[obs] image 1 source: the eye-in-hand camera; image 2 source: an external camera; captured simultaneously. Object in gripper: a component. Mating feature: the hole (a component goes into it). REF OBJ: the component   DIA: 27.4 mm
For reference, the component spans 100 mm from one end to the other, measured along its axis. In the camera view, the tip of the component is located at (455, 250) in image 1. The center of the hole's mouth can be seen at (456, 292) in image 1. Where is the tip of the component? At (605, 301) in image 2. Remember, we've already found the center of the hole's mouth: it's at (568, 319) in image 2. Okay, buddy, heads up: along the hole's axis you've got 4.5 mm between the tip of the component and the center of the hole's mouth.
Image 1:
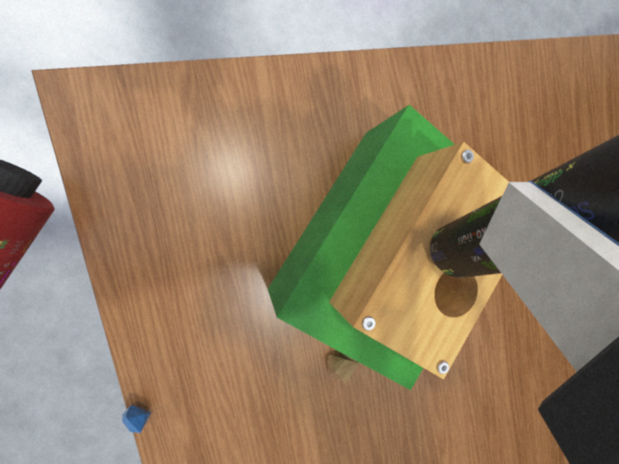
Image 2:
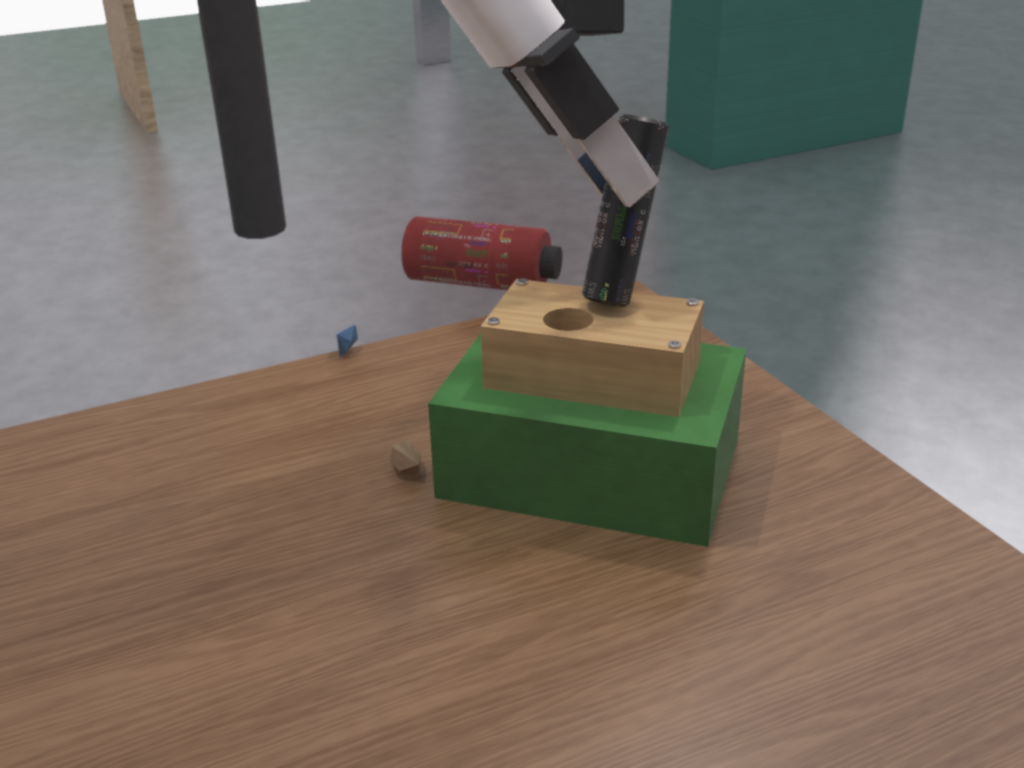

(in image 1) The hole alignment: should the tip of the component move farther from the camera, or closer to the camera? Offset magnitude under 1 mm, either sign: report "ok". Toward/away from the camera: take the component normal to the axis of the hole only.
farther
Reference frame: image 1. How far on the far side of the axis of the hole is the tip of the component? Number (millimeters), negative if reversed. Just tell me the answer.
-12
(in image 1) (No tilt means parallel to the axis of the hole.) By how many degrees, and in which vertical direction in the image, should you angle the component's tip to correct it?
12° up
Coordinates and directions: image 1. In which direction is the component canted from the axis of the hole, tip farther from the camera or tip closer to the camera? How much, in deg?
farther, 18 degrees
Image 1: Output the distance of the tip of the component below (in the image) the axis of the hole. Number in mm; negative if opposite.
-21
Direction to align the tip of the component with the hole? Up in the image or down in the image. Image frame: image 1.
down
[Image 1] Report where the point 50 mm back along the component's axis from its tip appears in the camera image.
(531, 227)
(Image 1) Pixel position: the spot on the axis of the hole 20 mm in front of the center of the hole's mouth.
(489, 304)
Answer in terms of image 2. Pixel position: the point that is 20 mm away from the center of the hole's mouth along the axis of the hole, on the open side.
(568, 285)
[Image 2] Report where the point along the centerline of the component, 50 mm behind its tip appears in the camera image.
(624, 212)
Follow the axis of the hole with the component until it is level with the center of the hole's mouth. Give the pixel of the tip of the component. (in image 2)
(604, 309)
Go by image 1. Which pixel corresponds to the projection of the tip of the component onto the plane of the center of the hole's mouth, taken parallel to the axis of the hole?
(448, 249)
